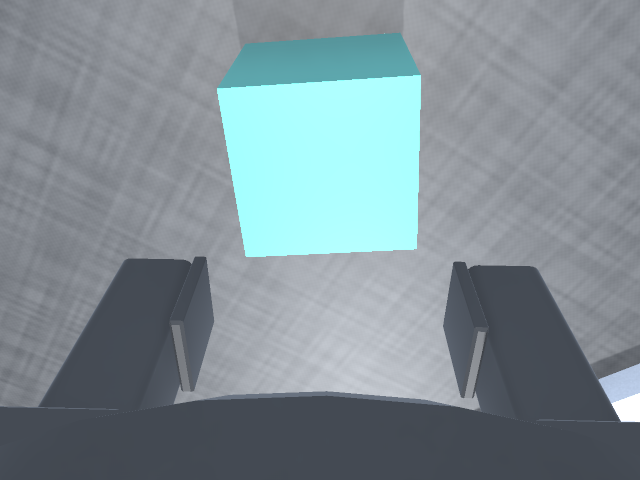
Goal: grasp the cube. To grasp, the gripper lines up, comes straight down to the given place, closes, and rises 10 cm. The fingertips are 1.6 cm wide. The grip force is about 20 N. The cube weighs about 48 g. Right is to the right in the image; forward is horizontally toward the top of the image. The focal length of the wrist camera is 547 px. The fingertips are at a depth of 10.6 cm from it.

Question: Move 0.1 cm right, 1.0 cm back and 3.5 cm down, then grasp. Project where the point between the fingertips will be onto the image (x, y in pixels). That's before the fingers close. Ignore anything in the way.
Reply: (335, 241)

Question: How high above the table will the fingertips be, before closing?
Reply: 1.8 cm

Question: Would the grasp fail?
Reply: Yes
